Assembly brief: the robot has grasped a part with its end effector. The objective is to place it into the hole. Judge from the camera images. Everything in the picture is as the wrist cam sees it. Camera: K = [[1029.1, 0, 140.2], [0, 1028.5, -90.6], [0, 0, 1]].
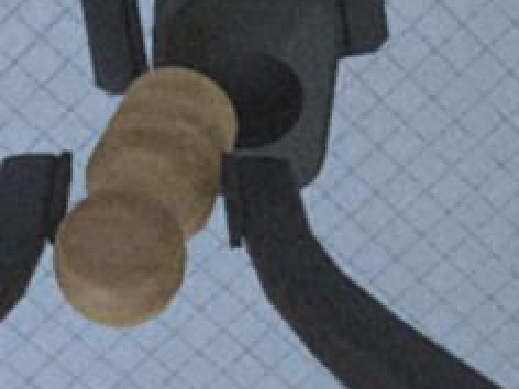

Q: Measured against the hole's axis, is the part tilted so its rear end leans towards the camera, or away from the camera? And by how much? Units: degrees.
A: 8 degrees towards
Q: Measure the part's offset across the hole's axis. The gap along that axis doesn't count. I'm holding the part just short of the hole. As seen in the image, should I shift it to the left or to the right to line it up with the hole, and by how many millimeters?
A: To the right, 10.2 mm
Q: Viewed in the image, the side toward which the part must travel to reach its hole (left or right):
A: Right
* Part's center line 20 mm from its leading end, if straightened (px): (181, 211)
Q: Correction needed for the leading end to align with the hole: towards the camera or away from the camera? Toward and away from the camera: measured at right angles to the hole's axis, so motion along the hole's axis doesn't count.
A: Away
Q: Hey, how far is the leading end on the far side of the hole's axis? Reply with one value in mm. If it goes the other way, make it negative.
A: -2.1
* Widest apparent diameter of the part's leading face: 112 px
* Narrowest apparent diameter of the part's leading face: 97 px
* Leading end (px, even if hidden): (178, 120)
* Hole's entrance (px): (246, 101)
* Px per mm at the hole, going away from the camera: 5.7
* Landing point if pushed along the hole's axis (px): (177, 95)
